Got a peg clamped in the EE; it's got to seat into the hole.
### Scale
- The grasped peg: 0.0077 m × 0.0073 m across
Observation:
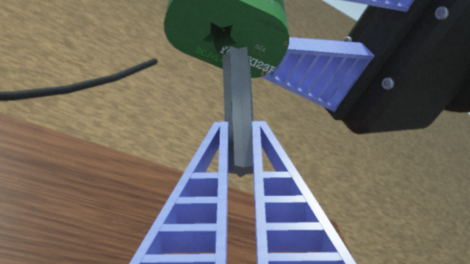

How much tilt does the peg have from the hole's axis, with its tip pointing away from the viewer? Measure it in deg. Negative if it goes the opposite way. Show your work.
Tip at x=236, y=53
30 mm back along its center line: x=241, y=150
If it were straight, that would be at x=237, y=117
The difference has a component of 40.1 px away from the viewer
At about 3.27 px/mm, that's 40.1 / 3.27 = 12.3 mm
Its tail end leans asin(12.3 / 30) = 24° that way, so its tip points toward the viewer
So: -24
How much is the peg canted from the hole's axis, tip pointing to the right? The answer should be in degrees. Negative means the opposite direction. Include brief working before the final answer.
Tip at x=236, y=53
30 mm back along its center line: x=241, y=150
If it were straight, that would be at x=237, y=117
The difference has a component of 5.6 px to the right
At about 4.12 px/mm, that's 5.6 / 4.12 = 1.4 mm
Its tail end leans asin(1.4 / 30) = 3° that way, so its tip points to the left
So: -3
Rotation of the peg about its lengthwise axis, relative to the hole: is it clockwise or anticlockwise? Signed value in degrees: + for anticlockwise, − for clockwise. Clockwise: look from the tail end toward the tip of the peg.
0
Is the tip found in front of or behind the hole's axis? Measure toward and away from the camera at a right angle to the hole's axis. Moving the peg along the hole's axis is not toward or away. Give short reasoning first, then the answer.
Tip at x=236, y=53, hole at x=220, y=37
Gap along the axis ≈ 2.1 mm
Pushed straight in, it lands at x=236, y=49
Its miss has a component of 12.6 px away from the viewer
Scale that way ≈ 3.23 px/mm
Offset = 12.6 / 3.23 = 3.9 mm
So: behind
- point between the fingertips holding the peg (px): x=240, y=131
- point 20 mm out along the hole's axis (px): x=218, y=75
